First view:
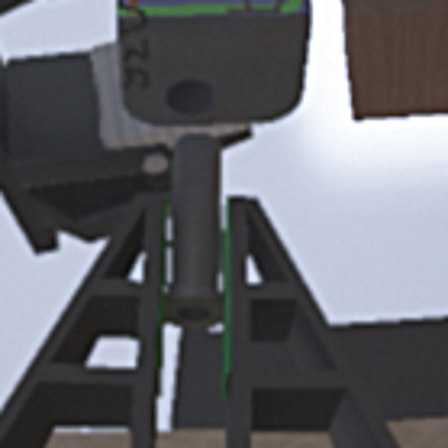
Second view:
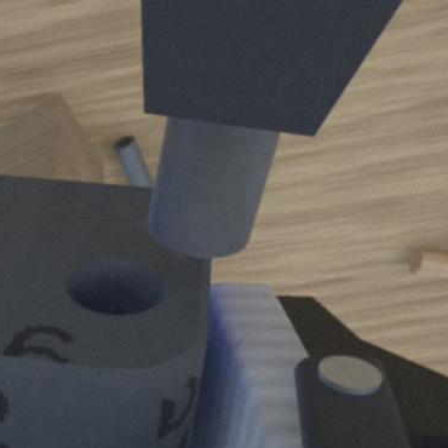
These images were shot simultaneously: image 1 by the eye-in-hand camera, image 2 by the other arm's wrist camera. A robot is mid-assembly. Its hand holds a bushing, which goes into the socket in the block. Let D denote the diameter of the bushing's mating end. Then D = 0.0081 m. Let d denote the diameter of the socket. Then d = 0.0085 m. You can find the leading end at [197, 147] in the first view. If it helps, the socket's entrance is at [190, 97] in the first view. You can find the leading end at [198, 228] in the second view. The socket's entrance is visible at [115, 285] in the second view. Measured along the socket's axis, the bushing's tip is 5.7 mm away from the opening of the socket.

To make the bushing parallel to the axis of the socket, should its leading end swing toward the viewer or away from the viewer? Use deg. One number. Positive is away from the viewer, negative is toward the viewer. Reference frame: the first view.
4
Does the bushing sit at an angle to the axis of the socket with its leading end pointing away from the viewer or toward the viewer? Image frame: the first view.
Toward
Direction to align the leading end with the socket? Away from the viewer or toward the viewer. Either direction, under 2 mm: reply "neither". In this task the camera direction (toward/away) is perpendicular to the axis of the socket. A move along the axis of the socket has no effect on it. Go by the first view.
Toward
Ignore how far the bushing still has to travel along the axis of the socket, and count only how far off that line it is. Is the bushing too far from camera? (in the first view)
Yes
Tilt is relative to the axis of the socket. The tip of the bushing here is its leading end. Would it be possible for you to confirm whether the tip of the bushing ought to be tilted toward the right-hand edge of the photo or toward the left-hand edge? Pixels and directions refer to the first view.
It ought to be tilted toward the left-hand edge.
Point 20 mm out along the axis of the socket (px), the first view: [195, 191]
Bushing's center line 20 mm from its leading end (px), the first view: [195, 250]
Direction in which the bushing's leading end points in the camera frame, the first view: [0.03, -0.78, 0.63]
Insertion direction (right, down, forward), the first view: [-0.03, -0.73, 0.68]
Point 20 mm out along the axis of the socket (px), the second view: [133, 43]
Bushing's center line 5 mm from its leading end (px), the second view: [211, 172]
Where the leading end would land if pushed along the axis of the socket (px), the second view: [189, 287]
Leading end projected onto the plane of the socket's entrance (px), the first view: [196, 122]
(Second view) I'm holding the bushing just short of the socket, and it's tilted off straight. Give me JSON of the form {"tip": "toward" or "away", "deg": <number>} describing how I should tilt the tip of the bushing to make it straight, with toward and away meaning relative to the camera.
{"tip": "toward", "deg": 3}
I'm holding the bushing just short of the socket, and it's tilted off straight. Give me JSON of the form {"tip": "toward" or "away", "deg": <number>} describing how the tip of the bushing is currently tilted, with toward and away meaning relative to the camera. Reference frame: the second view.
{"tip": "away", "deg": 3}
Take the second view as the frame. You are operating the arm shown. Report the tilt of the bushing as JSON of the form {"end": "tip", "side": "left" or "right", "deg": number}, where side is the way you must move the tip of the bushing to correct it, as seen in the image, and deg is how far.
{"end": "tip", "side": "right", "deg": 4}
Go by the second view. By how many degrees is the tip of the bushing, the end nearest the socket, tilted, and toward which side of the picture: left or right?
4° to the left
